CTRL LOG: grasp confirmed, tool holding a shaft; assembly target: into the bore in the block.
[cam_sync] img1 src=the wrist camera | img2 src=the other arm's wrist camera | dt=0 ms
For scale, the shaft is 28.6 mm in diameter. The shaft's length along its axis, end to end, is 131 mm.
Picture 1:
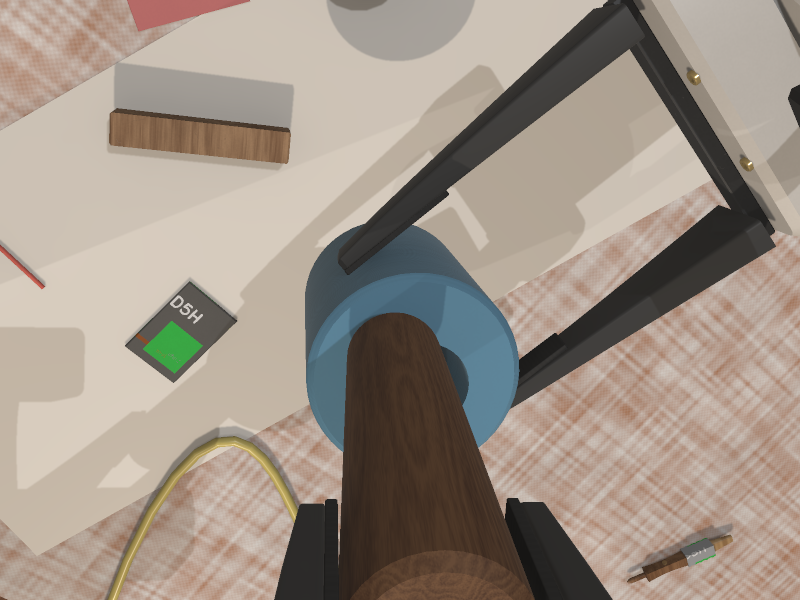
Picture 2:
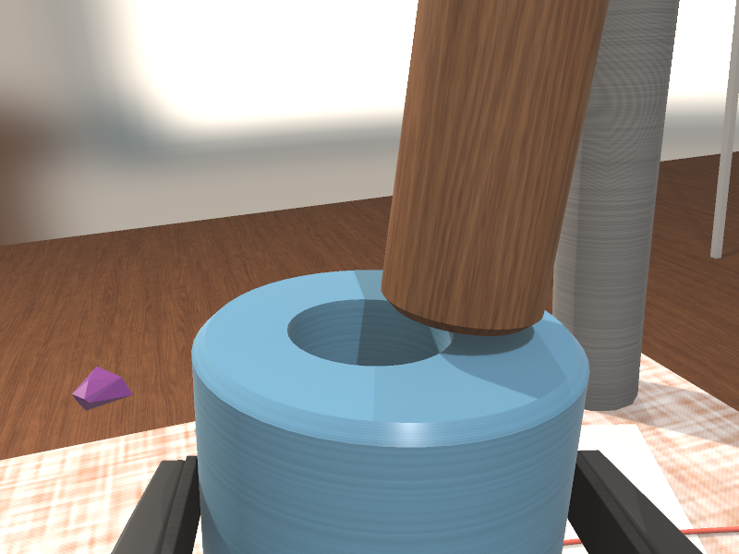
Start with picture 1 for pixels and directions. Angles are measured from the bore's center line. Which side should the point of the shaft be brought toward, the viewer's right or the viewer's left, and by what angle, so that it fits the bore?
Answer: The viewer's left, 3°

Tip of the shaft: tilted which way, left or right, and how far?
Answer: 3° to the right

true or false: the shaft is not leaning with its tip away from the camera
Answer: false

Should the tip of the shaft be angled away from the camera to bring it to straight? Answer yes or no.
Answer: no

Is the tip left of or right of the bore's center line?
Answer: Left

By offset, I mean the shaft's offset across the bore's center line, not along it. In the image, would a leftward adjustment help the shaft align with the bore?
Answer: No

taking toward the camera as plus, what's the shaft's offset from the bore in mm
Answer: +14.8 mm

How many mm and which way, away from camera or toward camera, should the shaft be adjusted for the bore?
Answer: 14.8 mm away from the camera.
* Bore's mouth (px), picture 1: (423, 386)
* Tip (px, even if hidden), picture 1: (393, 356)
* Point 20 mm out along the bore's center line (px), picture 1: (434, 413)
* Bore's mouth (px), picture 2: (370, 329)
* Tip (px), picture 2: (459, 308)
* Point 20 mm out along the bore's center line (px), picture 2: (374, 218)
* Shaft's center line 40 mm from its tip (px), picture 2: (499, 73)
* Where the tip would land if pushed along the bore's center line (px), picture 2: (458, 327)
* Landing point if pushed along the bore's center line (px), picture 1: (392, 351)

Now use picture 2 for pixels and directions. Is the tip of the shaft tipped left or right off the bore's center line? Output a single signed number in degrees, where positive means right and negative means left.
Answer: -5

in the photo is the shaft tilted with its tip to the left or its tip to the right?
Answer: left
